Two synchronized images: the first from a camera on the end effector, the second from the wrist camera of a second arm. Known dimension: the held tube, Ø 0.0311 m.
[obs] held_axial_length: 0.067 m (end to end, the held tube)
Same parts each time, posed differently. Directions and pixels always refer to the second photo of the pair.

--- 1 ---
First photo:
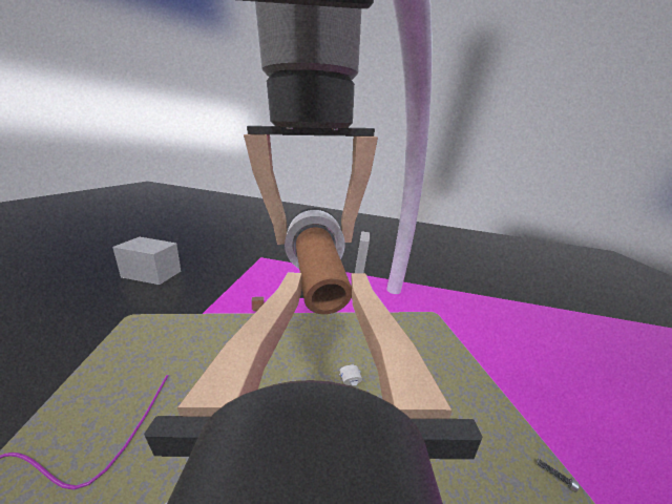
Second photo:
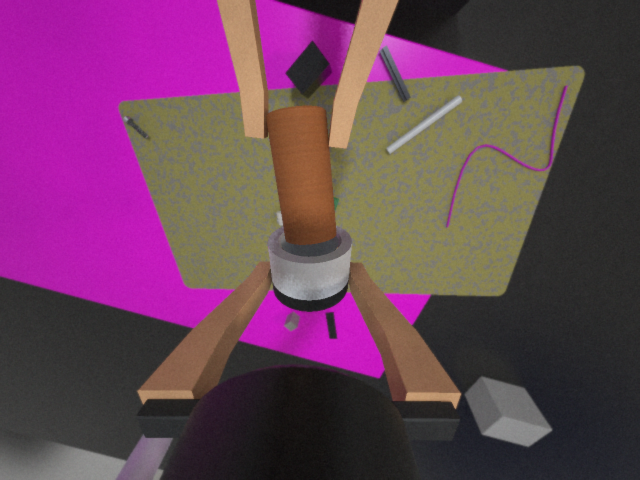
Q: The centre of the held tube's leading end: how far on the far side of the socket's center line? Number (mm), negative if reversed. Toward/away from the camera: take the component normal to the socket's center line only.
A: -3
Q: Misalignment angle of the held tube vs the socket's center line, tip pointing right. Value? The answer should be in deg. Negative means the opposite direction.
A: 6
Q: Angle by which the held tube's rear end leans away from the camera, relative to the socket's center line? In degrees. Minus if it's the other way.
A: 12
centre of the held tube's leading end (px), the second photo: (311, 235)
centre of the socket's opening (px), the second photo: (310, 239)
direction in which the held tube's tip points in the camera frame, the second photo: [0.10, 0.94, 0.32]

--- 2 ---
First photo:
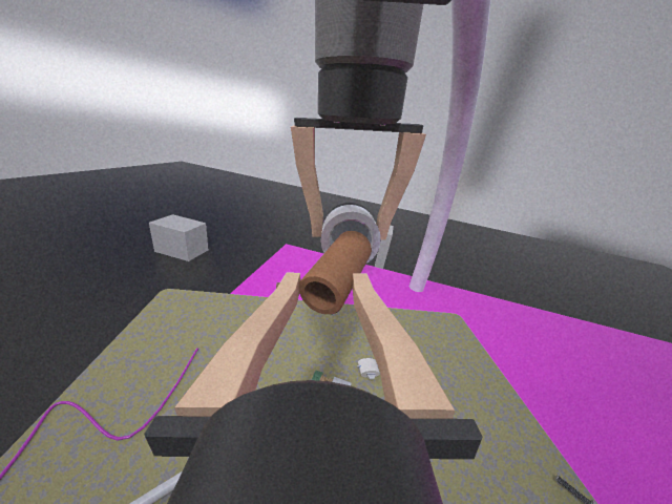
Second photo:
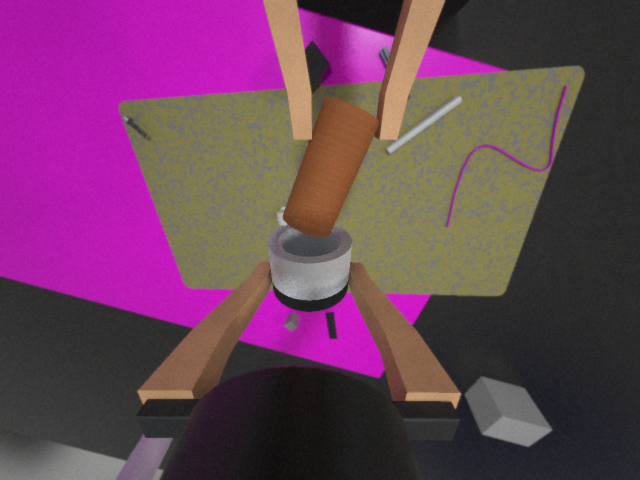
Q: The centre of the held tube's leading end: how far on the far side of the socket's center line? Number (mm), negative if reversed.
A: 3
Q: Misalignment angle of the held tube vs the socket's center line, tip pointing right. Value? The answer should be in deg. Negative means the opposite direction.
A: -22
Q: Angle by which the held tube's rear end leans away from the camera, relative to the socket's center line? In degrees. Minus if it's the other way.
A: 7
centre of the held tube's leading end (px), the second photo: (306, 224)
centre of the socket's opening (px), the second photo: (310, 239)
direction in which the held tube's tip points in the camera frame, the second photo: [-0.37, 0.86, 0.35]

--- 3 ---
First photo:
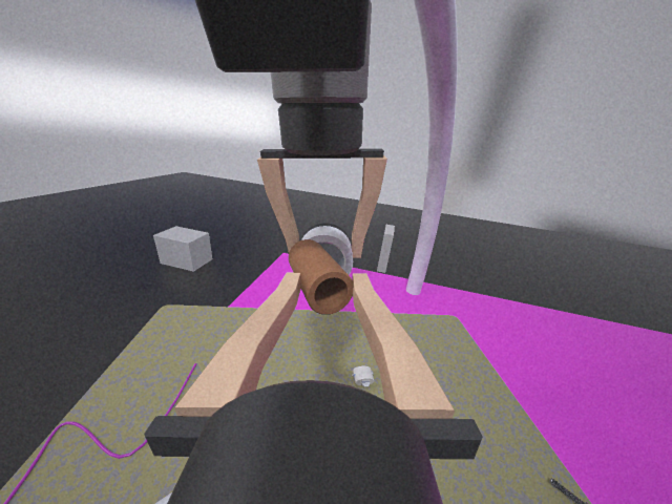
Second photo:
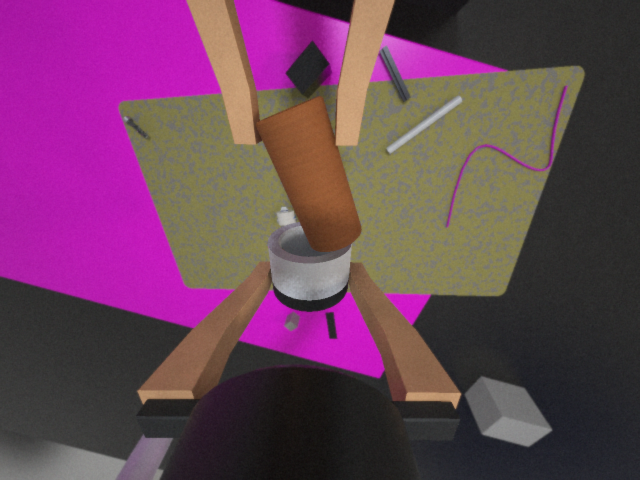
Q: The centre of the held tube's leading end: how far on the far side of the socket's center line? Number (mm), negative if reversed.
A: -9
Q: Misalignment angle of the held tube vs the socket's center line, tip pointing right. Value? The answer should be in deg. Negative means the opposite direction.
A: 20
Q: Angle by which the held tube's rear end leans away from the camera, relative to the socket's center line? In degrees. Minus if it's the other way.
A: -3
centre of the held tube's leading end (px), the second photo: (335, 234)
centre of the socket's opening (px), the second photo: (310, 239)
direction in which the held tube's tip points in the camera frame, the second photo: [0.33, 0.79, 0.51]

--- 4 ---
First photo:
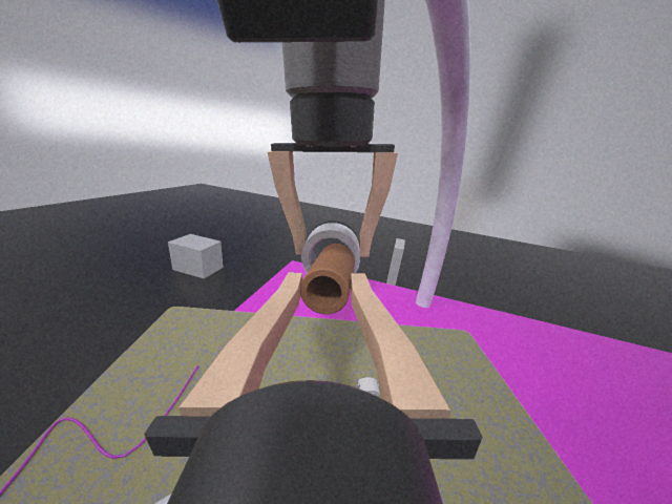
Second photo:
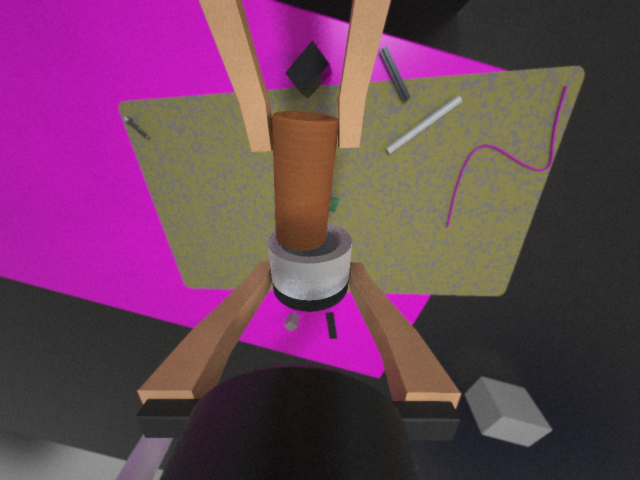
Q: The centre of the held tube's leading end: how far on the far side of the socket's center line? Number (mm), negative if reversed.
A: 1
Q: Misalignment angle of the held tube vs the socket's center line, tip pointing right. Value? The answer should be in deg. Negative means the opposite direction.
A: -4
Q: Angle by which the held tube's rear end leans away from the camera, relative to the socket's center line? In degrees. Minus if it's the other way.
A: -5
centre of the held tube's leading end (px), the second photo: (301, 235)
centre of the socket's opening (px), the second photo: (310, 239)
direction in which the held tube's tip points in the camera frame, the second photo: [-0.08, 0.82, 0.57]

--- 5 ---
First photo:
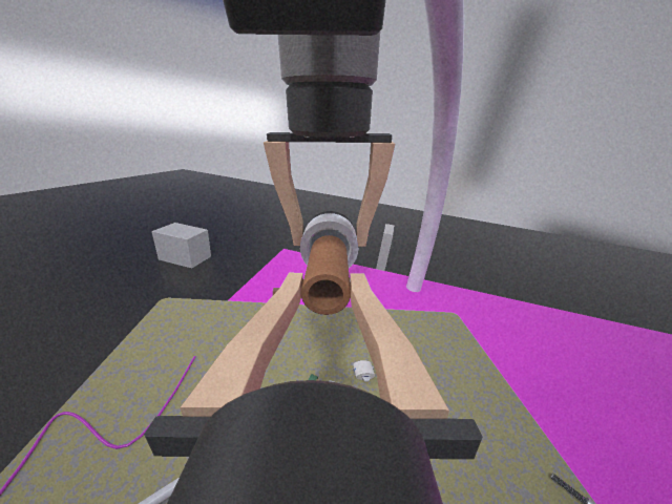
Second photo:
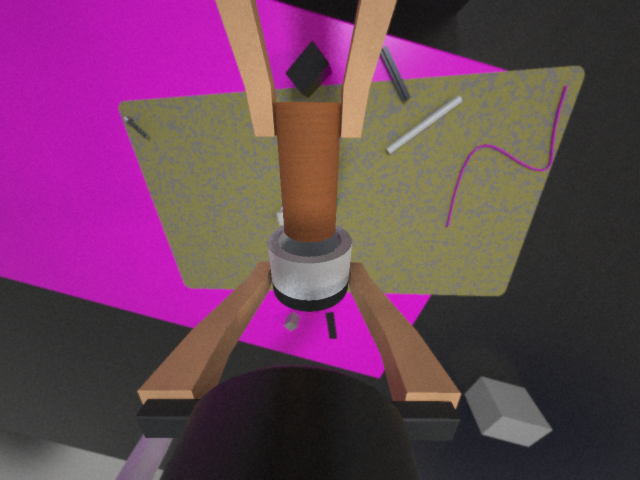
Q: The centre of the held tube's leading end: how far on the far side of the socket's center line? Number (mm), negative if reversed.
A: 0
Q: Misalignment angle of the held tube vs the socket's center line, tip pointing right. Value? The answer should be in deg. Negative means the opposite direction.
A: 0
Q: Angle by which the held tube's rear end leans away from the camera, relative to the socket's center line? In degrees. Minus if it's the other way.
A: 0
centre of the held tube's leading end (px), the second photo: (309, 229)
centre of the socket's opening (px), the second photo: (310, 239)
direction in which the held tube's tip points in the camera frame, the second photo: [-0.01, 0.87, 0.50]
